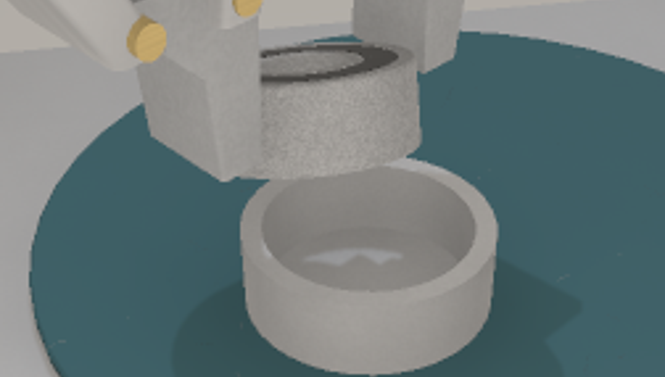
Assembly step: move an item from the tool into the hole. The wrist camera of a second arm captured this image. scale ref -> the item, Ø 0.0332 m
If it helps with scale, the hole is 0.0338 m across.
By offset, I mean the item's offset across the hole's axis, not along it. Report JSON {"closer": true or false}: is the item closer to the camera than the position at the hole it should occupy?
{"closer": false}
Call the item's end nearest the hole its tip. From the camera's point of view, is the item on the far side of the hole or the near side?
The far side
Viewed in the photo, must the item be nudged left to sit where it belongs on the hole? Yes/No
No
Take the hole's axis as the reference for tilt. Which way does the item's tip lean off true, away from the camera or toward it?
Toward
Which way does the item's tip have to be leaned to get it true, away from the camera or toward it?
Away
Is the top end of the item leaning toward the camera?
No
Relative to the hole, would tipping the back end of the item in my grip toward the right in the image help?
Yes
